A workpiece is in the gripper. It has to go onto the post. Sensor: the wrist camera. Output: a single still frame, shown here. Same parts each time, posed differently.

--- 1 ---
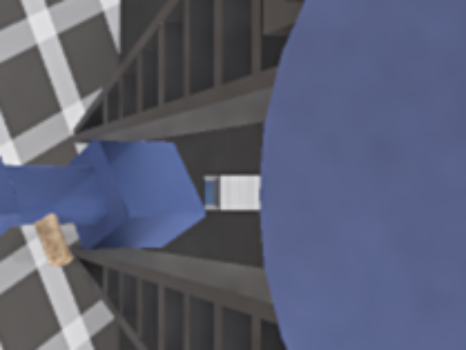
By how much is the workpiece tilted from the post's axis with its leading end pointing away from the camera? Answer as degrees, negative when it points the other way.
0
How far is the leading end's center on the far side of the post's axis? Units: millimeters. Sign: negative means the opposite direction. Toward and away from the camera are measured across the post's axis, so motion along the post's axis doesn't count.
+1.2
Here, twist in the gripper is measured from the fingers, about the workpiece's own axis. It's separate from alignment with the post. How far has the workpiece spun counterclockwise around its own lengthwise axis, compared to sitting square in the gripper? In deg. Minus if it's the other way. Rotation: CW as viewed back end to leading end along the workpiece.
+31
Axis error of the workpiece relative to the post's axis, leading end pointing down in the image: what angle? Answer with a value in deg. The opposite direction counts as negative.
0
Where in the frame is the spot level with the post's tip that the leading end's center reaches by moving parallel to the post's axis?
(204, 195)

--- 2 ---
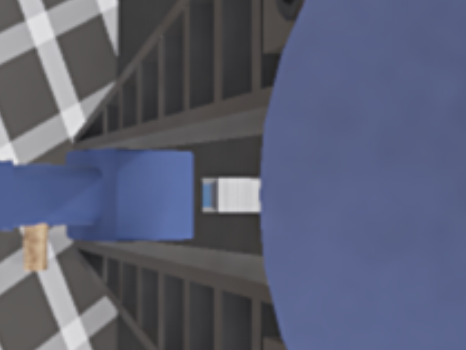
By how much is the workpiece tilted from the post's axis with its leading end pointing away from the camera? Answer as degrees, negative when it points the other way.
0
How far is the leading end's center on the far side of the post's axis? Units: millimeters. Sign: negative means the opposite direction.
-0.1
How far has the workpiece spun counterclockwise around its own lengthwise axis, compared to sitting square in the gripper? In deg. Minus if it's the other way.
0
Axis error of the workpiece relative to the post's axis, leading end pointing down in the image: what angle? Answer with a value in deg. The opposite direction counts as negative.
0
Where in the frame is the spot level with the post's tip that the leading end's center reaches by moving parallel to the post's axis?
(207, 195)

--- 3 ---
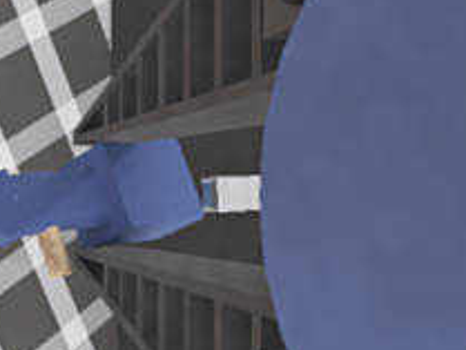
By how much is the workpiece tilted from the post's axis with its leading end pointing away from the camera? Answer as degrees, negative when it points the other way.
+1
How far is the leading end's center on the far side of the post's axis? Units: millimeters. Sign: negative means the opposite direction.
+1.9
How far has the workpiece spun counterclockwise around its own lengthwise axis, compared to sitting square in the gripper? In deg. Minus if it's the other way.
+21
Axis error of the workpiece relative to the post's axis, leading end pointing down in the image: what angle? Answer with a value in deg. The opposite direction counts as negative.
-3
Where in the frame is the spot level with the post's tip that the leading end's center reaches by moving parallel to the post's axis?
(199, 187)

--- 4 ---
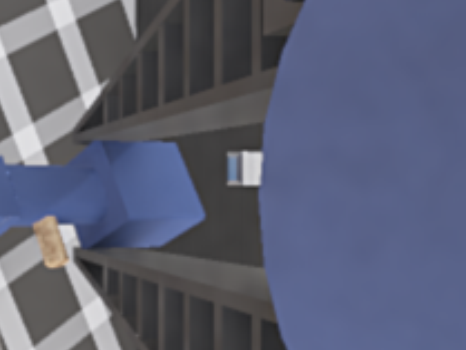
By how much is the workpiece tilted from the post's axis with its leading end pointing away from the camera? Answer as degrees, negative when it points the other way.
0
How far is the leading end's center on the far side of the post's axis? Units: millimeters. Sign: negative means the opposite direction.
+0.3
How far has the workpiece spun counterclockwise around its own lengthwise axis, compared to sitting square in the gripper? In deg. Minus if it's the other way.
+28
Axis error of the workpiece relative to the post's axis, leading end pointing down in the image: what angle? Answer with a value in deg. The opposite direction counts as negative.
0
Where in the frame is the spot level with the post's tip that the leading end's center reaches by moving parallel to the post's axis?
(230, 194)

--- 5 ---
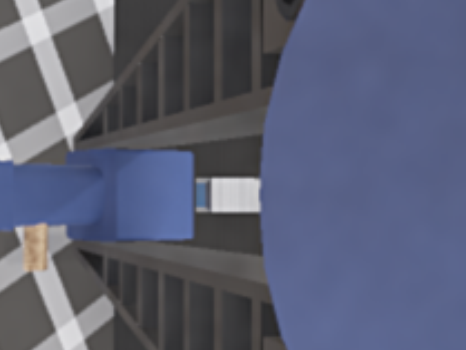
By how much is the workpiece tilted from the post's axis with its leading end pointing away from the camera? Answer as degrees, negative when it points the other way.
0
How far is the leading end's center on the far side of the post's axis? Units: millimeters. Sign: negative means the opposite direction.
0.0
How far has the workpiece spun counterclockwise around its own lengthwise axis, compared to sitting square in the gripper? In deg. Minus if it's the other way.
0
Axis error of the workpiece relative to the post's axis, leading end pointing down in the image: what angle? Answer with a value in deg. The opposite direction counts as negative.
0
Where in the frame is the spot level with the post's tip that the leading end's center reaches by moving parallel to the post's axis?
(200, 195)

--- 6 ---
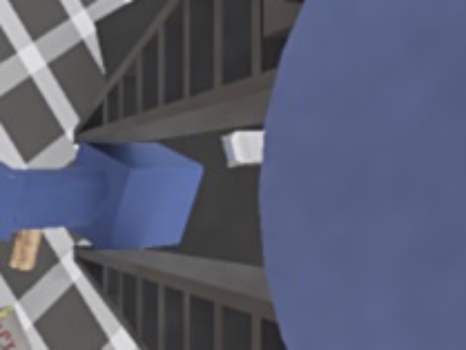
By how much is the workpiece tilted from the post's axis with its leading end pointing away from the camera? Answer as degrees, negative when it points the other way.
0
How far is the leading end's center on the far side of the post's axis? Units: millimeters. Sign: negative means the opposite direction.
-2.3
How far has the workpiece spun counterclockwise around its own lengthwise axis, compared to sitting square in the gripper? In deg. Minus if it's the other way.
-24
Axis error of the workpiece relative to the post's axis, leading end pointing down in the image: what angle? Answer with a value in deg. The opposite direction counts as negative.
+2
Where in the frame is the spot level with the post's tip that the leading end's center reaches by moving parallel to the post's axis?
(240, 184)

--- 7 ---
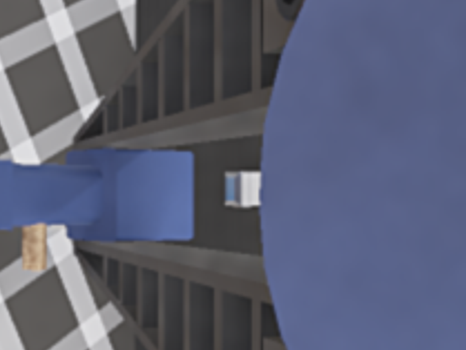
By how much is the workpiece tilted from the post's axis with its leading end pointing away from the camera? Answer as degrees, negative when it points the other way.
0
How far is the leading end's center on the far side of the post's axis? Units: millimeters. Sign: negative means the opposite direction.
+1.6
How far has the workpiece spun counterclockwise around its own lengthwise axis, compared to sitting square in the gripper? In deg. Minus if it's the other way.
0
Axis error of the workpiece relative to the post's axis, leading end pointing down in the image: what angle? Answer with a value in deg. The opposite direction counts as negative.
0
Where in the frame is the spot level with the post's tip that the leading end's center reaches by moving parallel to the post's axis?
(224, 195)
